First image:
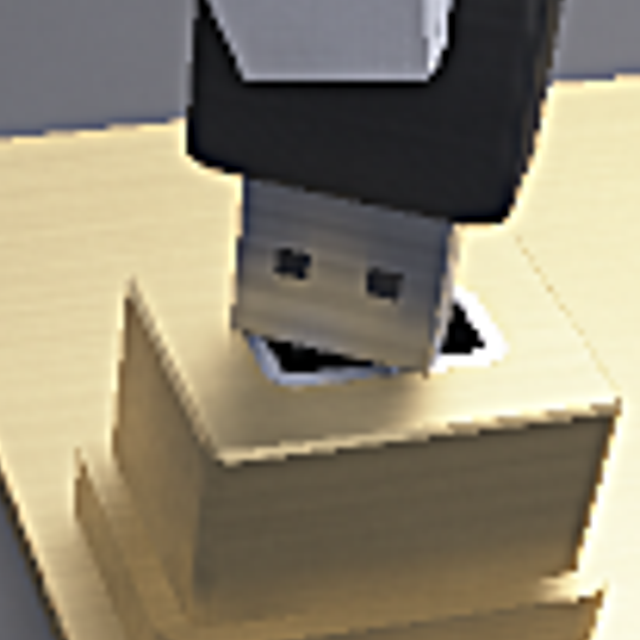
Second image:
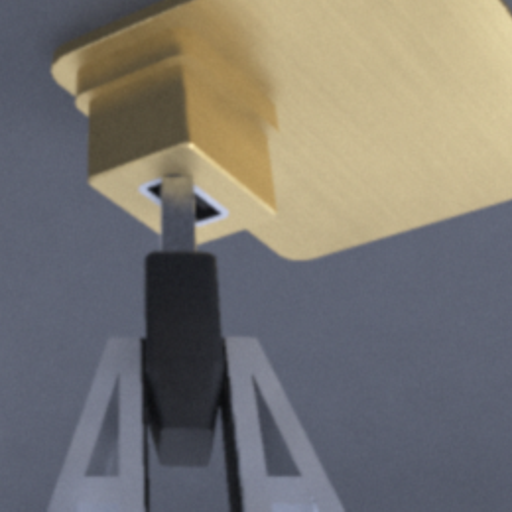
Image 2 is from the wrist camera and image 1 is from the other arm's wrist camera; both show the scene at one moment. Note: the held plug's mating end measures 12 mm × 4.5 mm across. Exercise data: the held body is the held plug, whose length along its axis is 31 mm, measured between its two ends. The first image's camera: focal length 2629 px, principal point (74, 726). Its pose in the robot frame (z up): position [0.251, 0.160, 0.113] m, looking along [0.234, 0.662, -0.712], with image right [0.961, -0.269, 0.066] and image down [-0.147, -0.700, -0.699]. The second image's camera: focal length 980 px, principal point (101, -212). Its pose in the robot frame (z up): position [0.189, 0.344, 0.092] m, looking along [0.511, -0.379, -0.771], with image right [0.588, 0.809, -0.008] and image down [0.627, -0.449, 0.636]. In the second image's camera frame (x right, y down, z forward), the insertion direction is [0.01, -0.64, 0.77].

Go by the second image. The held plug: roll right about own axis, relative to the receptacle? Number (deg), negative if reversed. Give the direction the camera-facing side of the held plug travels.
34.4
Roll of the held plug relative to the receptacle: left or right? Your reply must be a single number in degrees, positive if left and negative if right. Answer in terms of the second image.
-34.4
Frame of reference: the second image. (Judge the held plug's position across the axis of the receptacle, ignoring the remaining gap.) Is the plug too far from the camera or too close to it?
Too close to the camera, by 1.9 mm.
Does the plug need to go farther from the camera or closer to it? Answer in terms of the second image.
Farther from the camera, by 1.9 mm.
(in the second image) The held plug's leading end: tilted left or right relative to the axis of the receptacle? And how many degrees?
right, 0.9°
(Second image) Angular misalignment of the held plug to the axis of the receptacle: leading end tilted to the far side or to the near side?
far side
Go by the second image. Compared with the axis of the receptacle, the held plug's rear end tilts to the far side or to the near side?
near side
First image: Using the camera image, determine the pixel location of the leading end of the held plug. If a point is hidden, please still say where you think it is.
(337, 332)
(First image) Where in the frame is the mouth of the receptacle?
(372, 336)
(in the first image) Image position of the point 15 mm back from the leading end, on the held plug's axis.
(366, 109)
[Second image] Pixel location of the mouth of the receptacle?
(184, 201)
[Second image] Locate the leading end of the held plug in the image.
(176, 198)
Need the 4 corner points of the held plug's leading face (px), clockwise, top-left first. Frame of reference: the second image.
(161, 175), (193, 175), (190, 220), (160, 219)
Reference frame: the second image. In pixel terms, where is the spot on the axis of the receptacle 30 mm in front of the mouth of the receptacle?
(198, 438)
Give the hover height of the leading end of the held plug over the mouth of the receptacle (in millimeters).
0.5 mm
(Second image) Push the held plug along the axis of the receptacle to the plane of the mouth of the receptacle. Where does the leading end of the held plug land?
(176, 194)
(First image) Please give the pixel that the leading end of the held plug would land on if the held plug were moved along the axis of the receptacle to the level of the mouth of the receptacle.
(336, 340)
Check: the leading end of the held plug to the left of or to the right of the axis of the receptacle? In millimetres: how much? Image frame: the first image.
left, 2.0 mm
